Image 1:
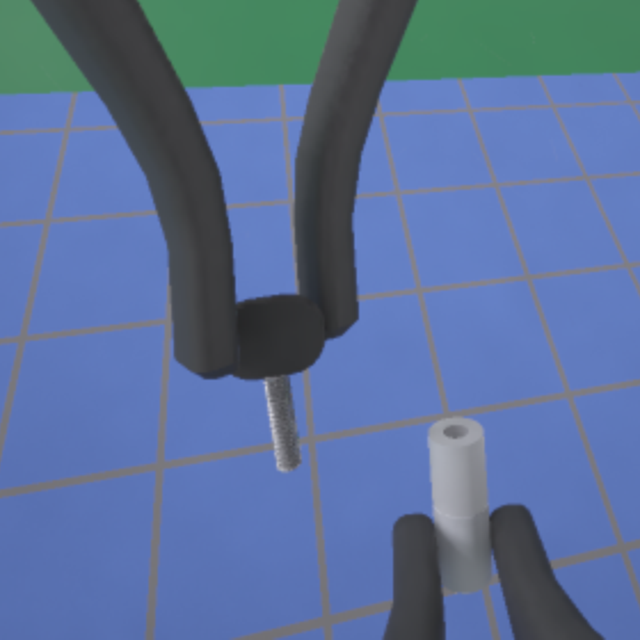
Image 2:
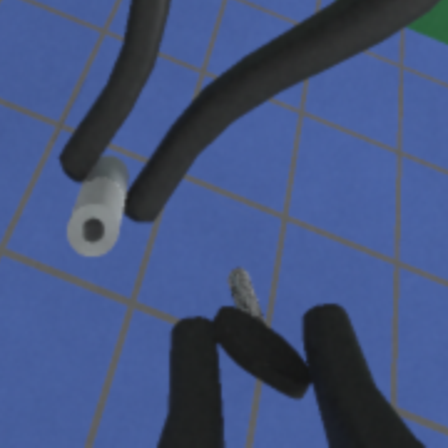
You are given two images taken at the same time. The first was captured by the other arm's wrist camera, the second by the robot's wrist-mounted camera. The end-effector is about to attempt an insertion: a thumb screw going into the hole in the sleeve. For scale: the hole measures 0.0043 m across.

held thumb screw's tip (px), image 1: (289,464)
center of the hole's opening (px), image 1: (455,431)
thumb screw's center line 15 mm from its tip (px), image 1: (275,371)
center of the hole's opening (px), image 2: (93,230)
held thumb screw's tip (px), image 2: (238,278)
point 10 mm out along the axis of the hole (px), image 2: (85,259)
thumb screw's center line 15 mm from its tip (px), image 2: (254,328)
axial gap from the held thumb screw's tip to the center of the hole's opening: 1.4 mm
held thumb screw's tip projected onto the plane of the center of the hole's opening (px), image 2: (237,274)
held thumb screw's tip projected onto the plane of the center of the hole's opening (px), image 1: (290,473)

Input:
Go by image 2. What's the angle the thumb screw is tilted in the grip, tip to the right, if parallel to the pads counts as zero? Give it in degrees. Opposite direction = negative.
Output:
-6

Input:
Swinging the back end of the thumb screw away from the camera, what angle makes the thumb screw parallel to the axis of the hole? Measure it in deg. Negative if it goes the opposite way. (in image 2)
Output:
1

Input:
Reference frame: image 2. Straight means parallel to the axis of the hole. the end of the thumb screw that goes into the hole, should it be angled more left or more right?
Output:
right

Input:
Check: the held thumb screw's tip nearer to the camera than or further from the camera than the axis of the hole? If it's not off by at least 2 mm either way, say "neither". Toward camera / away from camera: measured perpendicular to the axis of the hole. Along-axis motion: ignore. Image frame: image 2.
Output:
further

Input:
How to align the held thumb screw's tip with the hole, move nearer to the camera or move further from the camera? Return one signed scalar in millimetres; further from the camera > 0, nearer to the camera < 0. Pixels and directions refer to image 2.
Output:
-7.5

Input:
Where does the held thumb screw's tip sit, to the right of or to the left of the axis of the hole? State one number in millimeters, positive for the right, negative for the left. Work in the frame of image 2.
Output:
26.9

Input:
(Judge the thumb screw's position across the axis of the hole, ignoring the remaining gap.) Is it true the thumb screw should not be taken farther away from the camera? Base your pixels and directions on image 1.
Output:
No

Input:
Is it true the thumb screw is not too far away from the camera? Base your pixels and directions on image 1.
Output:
Yes
